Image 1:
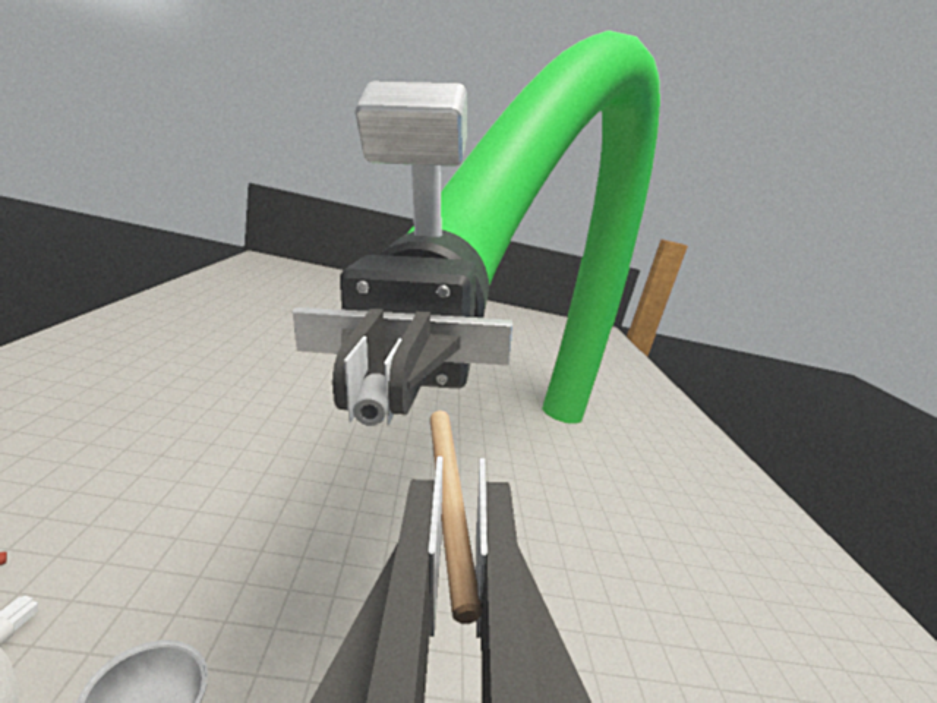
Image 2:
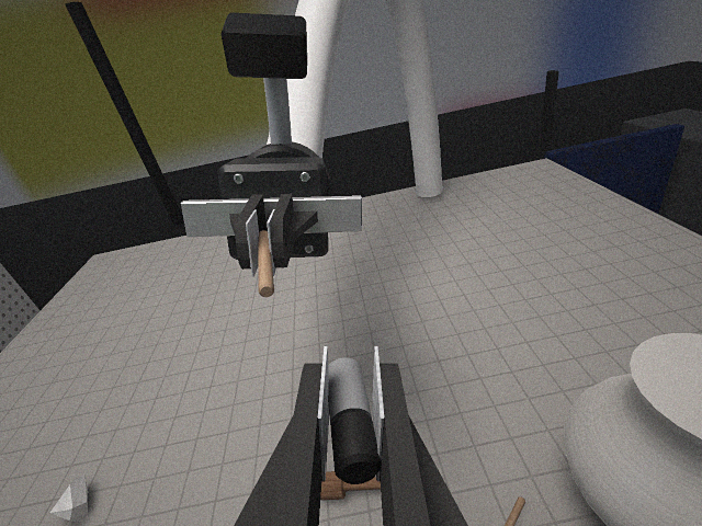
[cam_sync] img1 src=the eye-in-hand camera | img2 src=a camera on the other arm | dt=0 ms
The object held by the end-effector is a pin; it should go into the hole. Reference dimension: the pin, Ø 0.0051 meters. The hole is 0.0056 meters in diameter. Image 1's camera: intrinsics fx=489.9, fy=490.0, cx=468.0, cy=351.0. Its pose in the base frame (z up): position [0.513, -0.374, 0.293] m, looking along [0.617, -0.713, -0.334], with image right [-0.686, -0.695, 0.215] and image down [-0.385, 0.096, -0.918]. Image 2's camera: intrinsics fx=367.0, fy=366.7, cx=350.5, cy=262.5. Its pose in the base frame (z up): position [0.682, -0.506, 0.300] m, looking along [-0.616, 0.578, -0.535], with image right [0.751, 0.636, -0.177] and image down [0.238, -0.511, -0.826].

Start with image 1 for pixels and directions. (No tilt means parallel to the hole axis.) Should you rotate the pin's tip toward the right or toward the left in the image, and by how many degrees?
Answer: Toward the right, 6°

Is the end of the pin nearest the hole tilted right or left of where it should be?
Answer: left

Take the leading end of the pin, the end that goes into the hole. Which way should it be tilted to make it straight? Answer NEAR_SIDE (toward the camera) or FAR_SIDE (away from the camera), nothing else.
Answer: FAR_SIDE

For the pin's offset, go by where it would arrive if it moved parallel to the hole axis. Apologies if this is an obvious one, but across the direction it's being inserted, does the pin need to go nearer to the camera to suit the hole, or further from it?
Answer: further

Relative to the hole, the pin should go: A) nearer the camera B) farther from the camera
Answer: B
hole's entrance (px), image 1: (369, 412)
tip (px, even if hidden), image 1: (439, 417)
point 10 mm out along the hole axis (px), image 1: (364, 429)
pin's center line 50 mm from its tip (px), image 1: (463, 586)
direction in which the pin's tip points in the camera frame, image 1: [-0.14, -0.47, 0.87]
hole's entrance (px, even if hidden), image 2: (343, 370)
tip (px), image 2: (266, 291)
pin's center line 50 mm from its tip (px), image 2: (264, 239)
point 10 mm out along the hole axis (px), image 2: (339, 346)
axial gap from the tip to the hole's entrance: 24.8 mm
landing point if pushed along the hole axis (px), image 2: (259, 342)
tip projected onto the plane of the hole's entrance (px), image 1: (440, 376)

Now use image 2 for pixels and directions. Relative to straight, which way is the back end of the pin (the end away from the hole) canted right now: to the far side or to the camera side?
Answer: Far side
